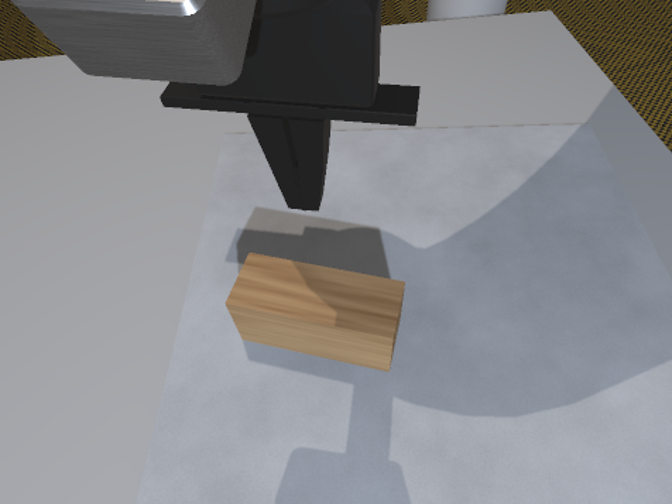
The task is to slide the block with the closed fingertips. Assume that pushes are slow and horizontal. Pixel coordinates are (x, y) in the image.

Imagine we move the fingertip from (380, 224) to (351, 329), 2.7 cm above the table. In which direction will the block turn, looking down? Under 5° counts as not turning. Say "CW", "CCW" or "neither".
CW
